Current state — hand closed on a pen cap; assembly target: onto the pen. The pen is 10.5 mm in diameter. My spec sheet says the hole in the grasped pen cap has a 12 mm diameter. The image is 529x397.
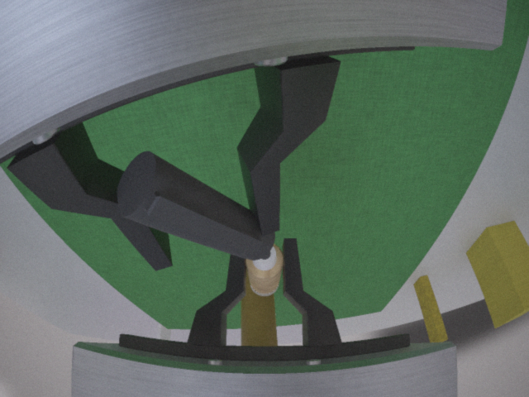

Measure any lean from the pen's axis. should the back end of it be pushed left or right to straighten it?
right

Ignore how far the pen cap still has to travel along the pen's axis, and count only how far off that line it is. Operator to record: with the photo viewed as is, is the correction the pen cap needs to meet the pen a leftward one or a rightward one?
Rightward

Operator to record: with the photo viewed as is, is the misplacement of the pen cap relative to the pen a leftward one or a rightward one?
Leftward

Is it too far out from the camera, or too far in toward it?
Too far in toward the camera, 0.8 mm.

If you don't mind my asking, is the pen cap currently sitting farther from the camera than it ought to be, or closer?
closer

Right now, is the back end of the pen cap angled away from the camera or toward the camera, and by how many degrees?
Toward the camera, 4.3 degrees
